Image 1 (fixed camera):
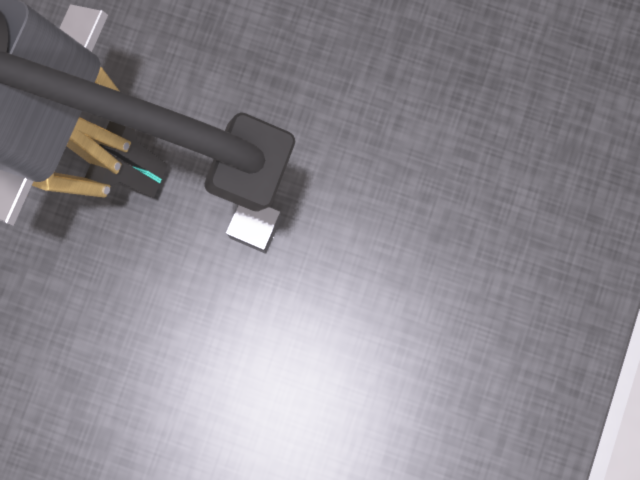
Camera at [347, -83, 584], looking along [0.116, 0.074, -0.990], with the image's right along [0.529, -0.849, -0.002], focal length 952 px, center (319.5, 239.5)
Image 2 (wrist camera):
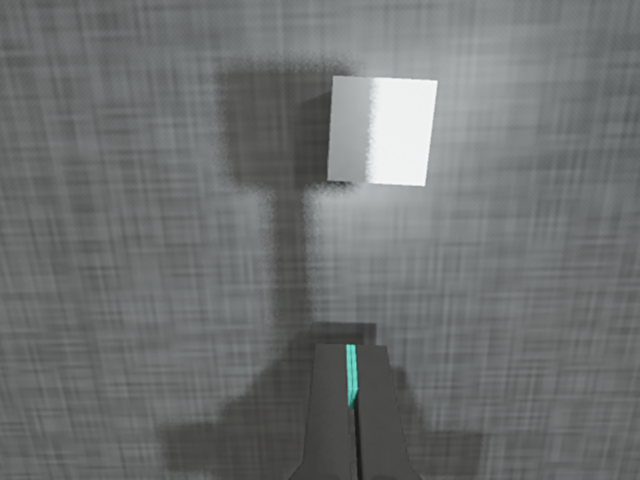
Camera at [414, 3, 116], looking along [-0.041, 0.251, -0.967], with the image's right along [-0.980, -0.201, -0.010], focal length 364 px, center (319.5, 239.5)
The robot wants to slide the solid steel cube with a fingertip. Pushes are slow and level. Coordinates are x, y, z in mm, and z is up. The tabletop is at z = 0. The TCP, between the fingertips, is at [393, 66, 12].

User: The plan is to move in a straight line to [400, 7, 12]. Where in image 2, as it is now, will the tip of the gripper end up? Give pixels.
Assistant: [371, 167]

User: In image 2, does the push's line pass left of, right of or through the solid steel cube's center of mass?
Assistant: Through it

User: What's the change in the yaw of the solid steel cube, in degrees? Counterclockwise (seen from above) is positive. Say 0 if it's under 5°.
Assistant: 0
